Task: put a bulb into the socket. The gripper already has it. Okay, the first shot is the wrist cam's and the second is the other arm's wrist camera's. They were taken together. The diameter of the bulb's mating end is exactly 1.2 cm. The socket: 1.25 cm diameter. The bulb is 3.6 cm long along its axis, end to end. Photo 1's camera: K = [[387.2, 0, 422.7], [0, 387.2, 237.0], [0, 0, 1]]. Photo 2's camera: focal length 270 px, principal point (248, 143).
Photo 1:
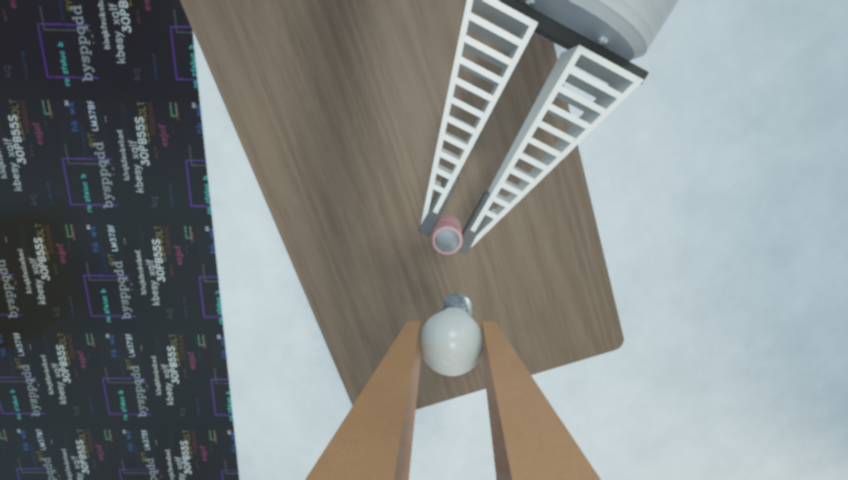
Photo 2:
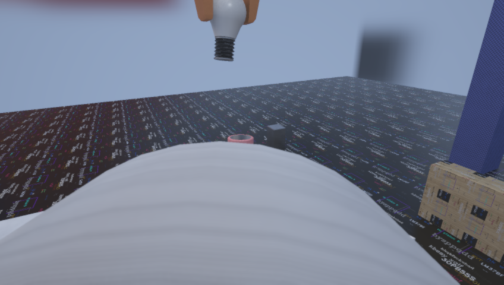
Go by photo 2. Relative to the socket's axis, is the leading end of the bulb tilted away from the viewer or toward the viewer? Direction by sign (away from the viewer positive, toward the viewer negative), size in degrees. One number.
-3
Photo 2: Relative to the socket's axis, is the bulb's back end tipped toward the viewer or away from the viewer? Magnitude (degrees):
Away, 3°
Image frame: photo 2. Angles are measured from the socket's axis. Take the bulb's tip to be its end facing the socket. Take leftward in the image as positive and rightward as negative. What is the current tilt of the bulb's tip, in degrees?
5°
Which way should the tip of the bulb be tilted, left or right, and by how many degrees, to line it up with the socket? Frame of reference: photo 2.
Right, 5 degrees
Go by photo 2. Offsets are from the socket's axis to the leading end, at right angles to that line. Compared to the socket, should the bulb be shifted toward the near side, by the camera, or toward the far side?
Toward the near side, 10.1 mm.
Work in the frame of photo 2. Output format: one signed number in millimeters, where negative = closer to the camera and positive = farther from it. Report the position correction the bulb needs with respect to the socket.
-10.1
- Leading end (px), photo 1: (457, 306)
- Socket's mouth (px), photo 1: (447, 240)
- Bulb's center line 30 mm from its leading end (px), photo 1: (449, 350)
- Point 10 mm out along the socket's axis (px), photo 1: (447, 247)
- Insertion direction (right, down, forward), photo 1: [0.06, -0.31, 0.95]
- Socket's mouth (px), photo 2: (240, 137)
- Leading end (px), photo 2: (223, 60)
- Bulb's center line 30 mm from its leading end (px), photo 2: (227, 3)
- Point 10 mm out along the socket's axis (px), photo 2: (240, 120)
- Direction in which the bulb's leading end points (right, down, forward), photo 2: [-0.09, 0.97, 0.21]
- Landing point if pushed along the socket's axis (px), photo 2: (225, 133)
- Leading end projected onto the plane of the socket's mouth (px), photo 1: (455, 265)
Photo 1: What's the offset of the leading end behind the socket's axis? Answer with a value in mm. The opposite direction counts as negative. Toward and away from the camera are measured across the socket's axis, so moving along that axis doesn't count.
+13.0
